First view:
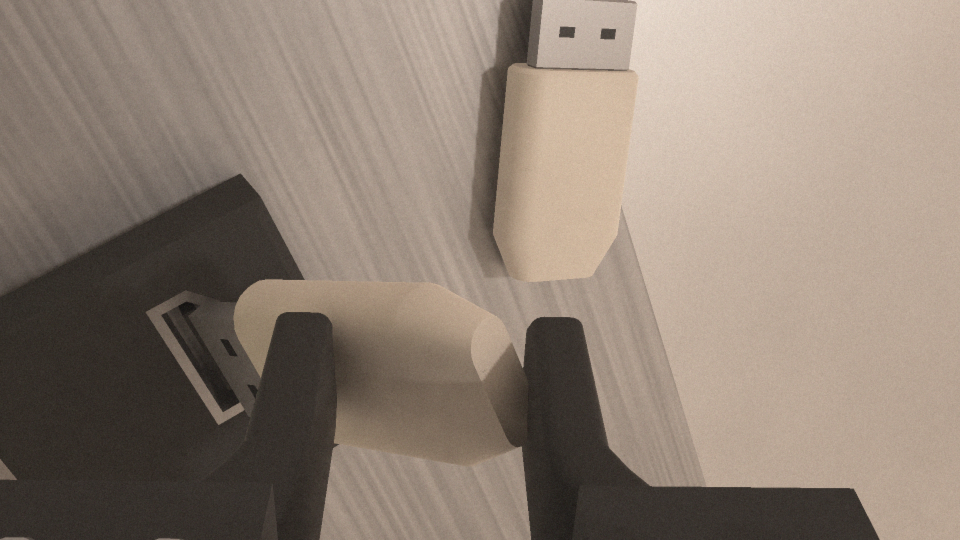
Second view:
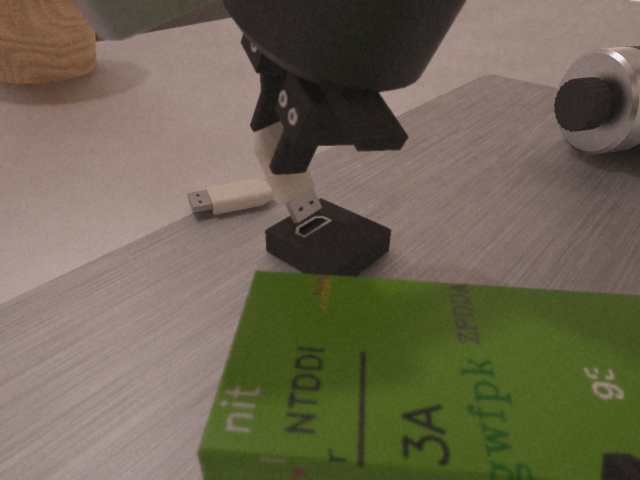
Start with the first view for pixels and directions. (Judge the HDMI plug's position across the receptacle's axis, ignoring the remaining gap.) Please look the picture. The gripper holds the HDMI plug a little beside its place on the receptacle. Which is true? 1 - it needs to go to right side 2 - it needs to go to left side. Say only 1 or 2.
2
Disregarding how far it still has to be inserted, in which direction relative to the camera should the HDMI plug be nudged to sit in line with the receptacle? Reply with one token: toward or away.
away
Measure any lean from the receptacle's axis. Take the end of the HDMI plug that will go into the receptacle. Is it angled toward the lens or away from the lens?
Away from the lens
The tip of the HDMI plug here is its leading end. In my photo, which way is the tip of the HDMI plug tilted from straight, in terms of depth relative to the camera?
Away from the camera
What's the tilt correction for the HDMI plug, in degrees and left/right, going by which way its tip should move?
30° right
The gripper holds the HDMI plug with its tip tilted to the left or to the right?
The tip is tilted to the left.
